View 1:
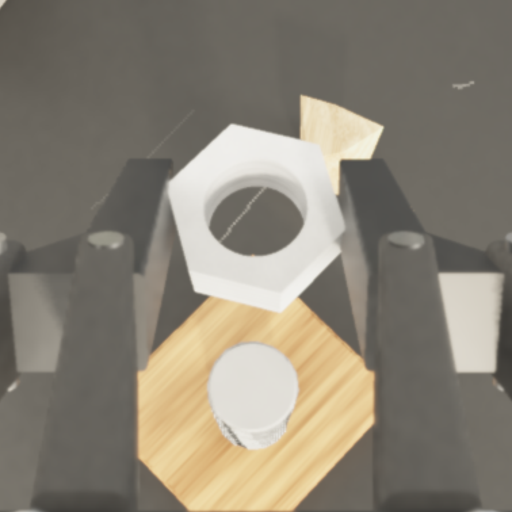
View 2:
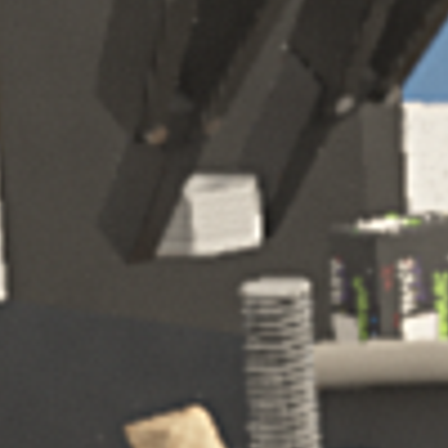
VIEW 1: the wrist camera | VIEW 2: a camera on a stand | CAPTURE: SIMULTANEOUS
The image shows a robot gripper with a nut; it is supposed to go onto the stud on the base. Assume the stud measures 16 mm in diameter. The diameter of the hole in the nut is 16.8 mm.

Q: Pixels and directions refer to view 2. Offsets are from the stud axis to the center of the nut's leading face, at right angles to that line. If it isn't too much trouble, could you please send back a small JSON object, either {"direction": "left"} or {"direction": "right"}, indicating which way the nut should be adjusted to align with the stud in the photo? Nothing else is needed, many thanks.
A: {"direction": "right"}
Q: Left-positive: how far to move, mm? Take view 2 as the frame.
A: -15.7 mm
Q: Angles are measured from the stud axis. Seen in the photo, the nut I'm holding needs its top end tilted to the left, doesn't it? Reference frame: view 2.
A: No
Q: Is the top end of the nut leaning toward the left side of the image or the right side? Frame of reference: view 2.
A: Left side
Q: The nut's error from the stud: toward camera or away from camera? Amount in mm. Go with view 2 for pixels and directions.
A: Away from camera, 20.2 mm.
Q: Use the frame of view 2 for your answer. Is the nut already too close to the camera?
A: No
